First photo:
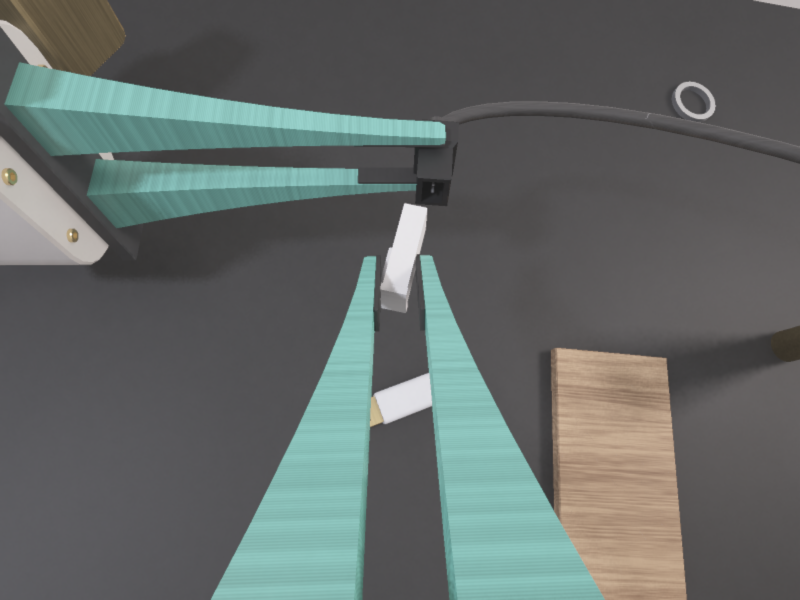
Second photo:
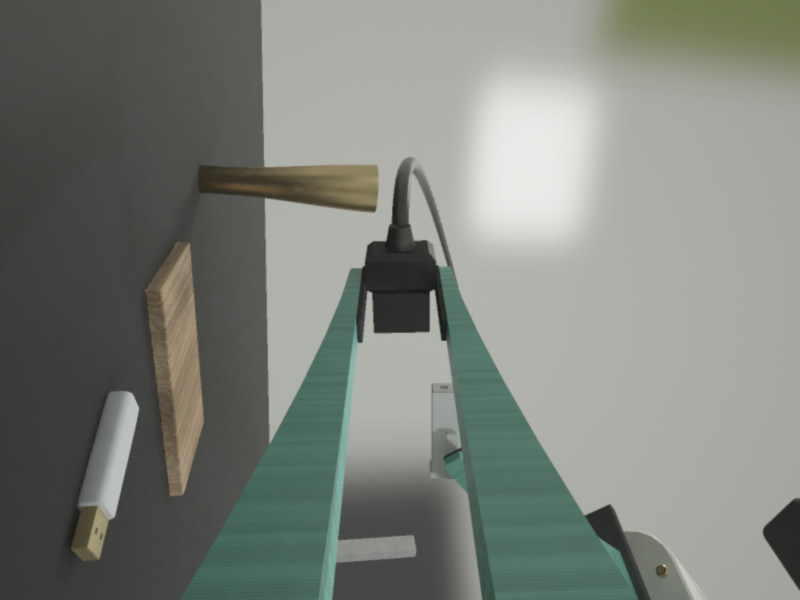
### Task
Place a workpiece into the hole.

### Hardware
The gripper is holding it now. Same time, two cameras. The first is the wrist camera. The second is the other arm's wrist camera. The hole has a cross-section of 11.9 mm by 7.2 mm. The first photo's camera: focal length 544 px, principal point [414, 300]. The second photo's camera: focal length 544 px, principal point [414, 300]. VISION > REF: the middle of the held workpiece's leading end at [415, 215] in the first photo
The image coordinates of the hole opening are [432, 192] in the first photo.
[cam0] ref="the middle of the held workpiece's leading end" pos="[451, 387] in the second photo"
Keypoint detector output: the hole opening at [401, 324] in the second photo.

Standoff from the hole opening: 0.0187 m
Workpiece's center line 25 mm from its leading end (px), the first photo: [396, 290]
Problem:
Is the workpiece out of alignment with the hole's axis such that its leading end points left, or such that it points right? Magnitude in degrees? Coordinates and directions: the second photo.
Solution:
0°
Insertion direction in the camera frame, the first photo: [0.07, -0.92, 0.40]
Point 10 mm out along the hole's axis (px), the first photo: [430, 218]
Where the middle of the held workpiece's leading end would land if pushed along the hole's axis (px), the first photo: [419, 164]
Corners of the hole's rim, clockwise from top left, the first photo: [422, 181], [444, 182], [441, 203], [421, 201]
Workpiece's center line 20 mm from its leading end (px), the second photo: [450, 446]
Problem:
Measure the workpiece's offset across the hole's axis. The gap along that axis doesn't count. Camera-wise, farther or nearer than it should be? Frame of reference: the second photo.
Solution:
Nearer
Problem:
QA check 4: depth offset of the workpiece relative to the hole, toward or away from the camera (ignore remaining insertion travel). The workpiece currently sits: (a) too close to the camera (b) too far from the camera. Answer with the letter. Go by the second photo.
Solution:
a
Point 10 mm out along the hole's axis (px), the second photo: [402, 354]
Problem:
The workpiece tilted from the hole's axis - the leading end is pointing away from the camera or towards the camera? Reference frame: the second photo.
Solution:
Away
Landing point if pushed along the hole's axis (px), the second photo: [452, 331]
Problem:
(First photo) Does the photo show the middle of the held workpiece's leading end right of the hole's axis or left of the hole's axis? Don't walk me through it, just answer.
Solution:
Left
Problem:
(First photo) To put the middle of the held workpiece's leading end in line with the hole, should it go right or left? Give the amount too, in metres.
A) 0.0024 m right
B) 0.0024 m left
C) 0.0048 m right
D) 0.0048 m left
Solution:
C
